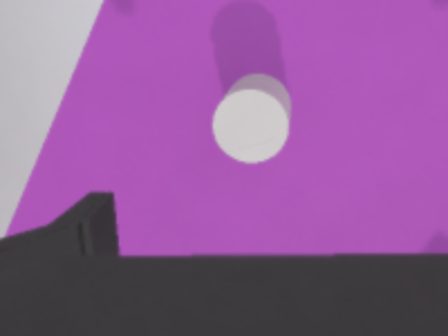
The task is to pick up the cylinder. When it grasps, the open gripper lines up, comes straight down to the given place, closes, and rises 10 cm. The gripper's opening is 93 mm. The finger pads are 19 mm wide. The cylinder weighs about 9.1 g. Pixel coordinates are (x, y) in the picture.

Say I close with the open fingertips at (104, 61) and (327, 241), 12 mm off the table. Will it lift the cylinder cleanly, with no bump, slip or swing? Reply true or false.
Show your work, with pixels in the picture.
Way in: clear.
The fingers overlap it by 15 mm from their tips.
They only catch its edge, so the first finger pushes it aside.
Answer: false
